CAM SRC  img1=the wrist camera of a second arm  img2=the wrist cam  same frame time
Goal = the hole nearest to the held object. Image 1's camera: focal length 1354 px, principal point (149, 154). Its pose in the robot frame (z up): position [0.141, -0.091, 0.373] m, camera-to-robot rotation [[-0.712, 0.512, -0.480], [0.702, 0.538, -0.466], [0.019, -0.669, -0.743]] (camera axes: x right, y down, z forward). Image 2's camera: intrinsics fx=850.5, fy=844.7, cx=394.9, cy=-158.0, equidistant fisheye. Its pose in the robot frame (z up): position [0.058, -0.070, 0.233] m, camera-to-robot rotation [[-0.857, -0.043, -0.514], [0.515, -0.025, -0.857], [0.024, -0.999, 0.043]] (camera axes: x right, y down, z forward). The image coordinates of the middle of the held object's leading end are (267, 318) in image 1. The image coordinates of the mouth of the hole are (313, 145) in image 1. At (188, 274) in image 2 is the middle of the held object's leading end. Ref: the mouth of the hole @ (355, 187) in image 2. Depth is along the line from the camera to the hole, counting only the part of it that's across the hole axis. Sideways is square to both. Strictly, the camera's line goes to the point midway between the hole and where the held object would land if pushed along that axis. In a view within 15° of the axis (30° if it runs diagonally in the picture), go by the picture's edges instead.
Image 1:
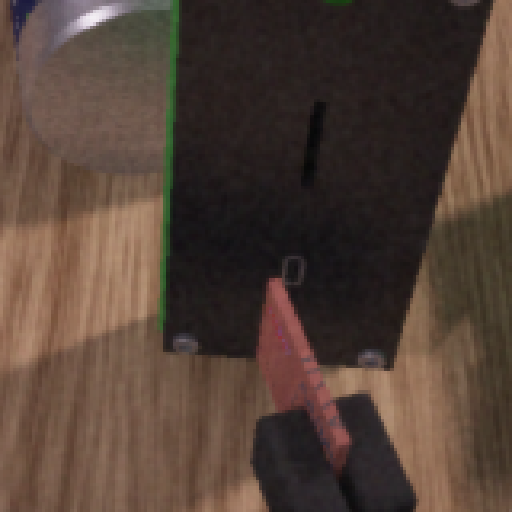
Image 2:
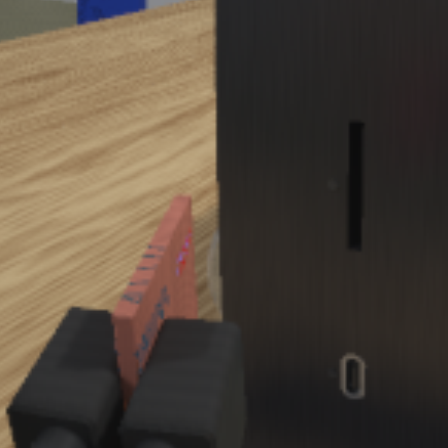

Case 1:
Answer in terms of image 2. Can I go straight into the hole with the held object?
Not yet. Tilt the held object's rear end 16° toward the top of the picture and 14° to the far side, pivoting on its leading end. Move the held object 5.5 mm toward the bottom of the picture and 5.6 mm to the near side. Then slide it straight in.
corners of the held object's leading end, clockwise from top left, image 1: (267, 280), (279, 277), (267, 354), (256, 357)
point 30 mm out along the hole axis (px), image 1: (312, 268)
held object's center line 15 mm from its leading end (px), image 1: (297, 391)
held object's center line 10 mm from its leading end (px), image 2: (173, 309)
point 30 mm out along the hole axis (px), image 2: (279, 253)
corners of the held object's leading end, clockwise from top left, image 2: (175, 193), (191, 195), (200, 346), (185, 345)
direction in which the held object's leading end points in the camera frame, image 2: [-0.05, 0.02, 1.00]
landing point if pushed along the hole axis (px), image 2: (313, 181)
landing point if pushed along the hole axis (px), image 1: (272, 143)
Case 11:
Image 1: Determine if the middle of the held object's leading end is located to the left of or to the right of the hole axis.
left
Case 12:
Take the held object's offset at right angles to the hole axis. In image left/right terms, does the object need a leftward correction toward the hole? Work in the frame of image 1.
No
